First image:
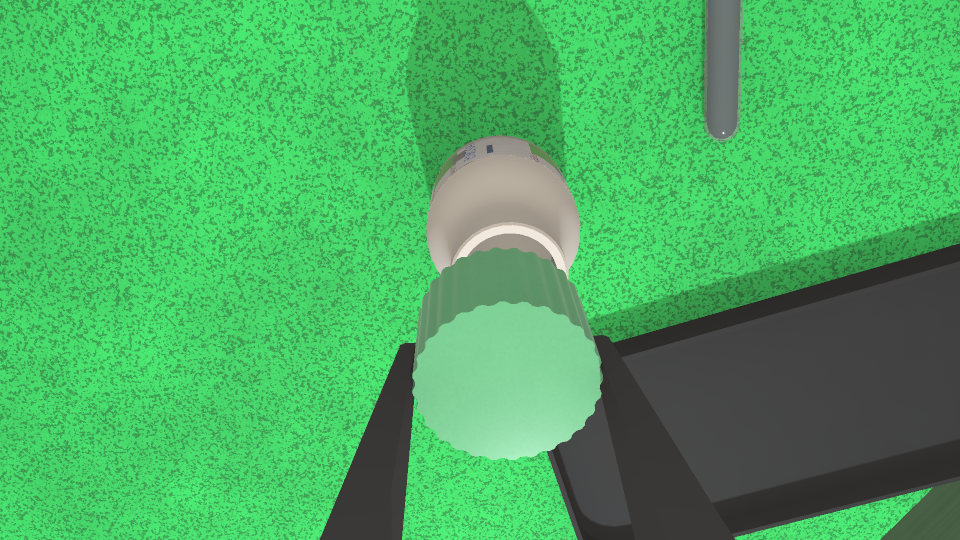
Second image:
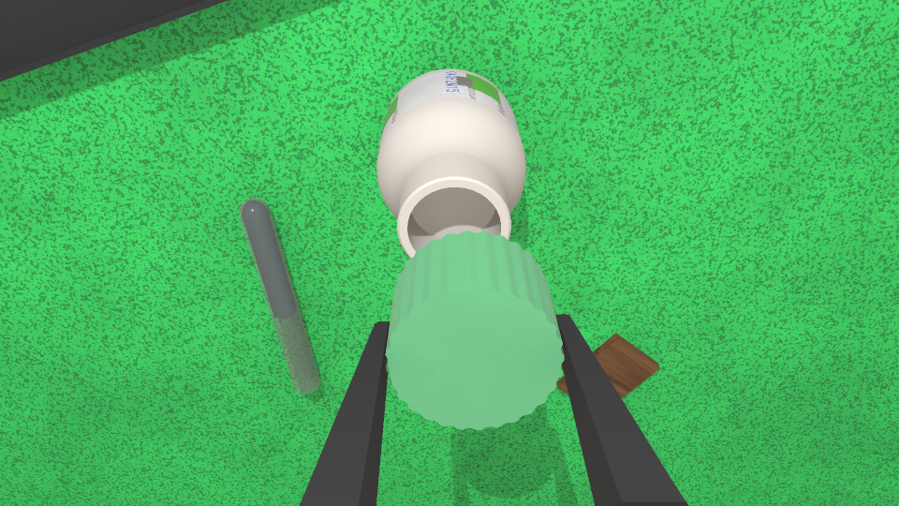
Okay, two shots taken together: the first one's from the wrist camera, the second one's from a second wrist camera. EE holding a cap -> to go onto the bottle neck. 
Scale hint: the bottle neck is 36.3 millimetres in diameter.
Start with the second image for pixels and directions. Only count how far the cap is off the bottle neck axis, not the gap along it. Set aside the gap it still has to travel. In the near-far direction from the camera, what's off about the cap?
It's too far from the camera.
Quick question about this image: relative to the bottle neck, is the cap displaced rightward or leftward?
It's displaced rightward.
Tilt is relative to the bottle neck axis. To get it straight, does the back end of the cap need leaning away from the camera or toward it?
Away from the camera
